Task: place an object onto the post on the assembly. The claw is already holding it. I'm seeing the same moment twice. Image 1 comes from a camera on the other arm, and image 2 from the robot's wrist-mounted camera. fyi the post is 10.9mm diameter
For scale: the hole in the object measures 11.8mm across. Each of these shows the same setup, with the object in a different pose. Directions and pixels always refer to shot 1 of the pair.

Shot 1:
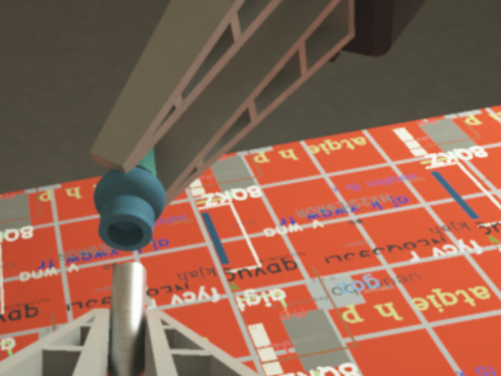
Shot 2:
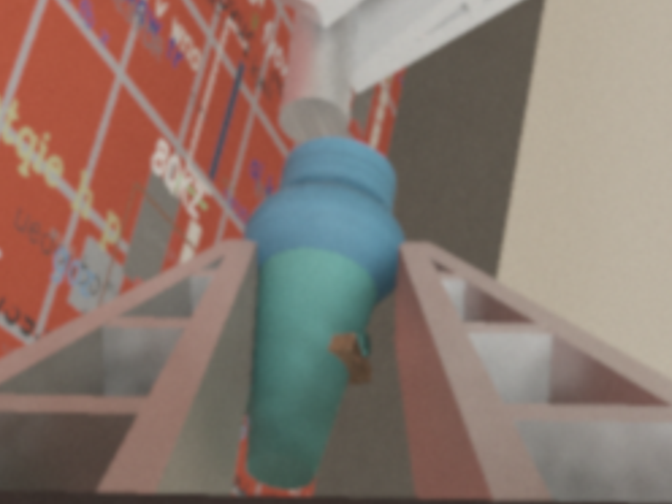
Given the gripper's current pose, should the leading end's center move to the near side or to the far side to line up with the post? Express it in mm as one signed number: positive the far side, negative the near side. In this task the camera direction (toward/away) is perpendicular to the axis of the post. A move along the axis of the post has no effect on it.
4.8
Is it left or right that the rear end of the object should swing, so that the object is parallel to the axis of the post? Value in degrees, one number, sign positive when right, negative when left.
-4
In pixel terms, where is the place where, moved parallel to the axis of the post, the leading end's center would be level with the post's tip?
[124, 263]
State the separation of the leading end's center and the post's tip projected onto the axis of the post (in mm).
11.4

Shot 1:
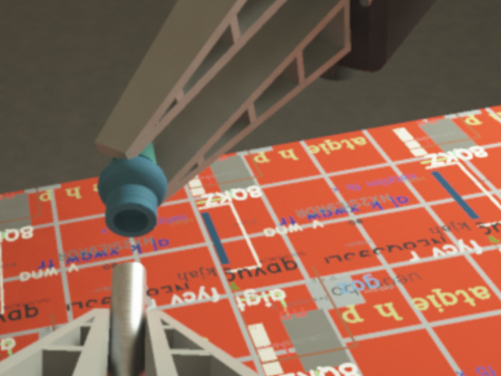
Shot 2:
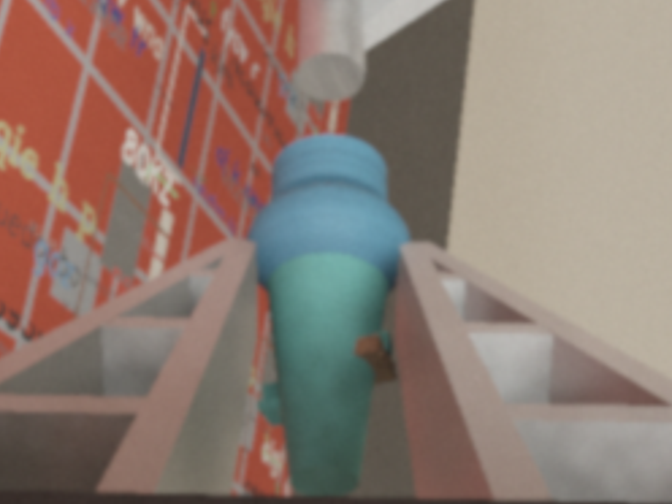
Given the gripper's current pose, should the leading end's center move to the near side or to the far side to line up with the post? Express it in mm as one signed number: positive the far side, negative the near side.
0.0
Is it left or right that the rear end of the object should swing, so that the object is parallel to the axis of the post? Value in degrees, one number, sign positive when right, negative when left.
0
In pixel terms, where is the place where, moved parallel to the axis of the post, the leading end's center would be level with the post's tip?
[129, 272]
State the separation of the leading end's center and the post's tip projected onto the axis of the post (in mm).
20.6
